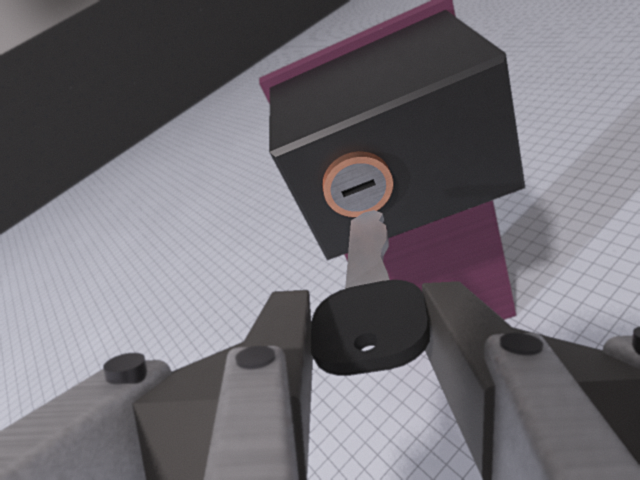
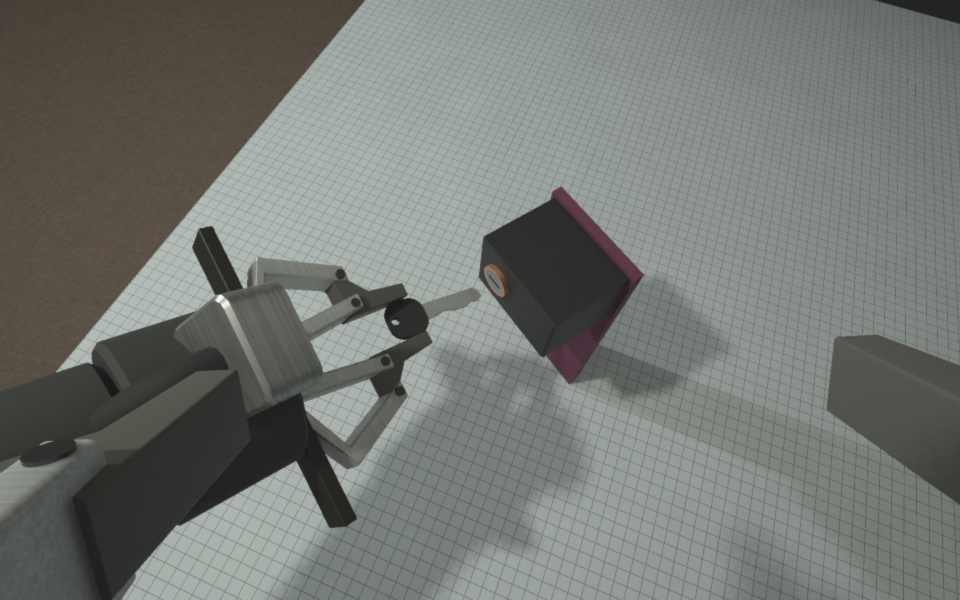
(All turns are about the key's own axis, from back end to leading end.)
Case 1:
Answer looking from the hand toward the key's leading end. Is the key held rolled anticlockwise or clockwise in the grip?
anticlockwise
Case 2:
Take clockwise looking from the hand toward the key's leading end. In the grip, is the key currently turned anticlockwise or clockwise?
anticlockwise
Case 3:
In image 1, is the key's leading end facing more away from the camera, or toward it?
away
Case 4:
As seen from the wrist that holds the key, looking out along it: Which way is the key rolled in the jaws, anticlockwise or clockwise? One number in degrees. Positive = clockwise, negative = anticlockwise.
-13.7
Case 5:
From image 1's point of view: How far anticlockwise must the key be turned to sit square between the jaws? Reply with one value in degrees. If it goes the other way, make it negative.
-13.7
